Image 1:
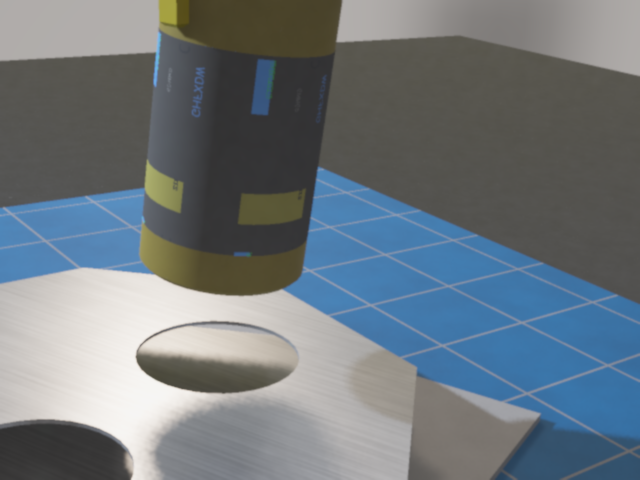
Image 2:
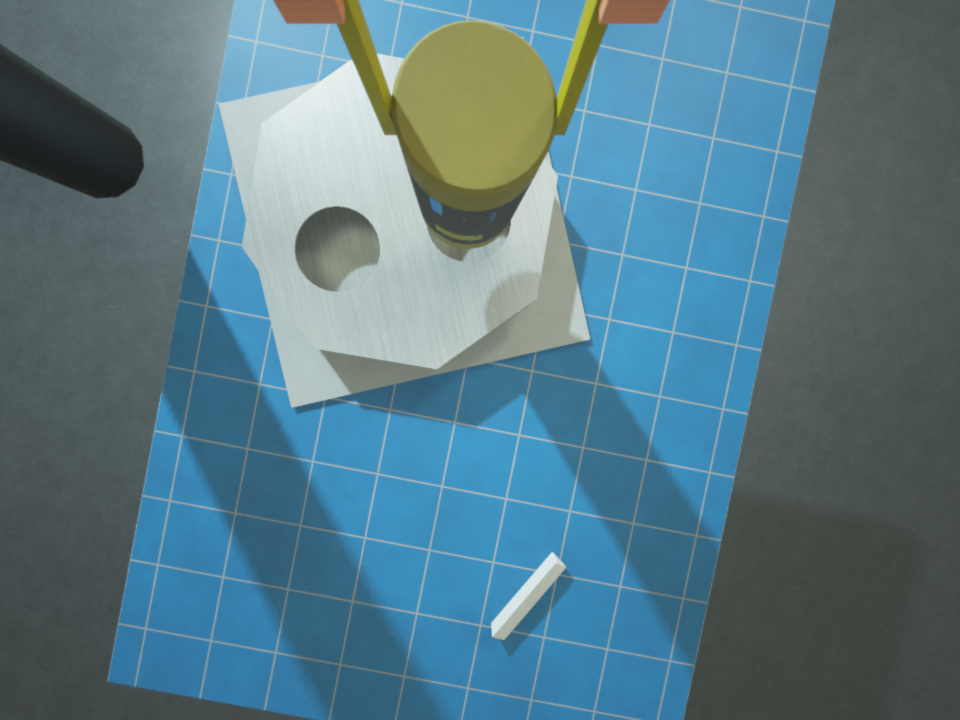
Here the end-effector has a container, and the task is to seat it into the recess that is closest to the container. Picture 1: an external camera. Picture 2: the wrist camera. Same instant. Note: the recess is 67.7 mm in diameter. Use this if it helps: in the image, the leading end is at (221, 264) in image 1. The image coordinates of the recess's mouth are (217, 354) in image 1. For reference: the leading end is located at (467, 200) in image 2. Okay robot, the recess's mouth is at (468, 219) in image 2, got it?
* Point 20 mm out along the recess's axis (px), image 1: (219, 310)
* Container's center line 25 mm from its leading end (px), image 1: (228, 205)
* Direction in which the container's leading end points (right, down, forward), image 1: [-0.14, 0.93, 0.34]
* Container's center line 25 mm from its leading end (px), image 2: (468, 188)
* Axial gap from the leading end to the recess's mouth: 40.7 mm
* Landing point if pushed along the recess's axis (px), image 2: (468, 220)
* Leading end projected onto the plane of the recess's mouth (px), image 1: (218, 355)
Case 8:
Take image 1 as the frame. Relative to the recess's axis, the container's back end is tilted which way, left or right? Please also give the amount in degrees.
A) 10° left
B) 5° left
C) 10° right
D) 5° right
D
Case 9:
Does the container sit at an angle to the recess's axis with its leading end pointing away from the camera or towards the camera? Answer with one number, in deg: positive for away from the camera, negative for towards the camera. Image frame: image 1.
1
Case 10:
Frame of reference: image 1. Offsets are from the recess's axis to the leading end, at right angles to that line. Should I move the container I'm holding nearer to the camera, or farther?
I should move it farther.
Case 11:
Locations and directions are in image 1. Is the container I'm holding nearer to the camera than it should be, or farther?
It's nearer than it should be.
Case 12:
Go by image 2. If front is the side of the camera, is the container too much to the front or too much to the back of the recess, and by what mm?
Too much to the front, 1.1 mm.
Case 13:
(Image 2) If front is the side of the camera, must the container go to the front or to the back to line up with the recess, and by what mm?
To the back, 1.1 mm.
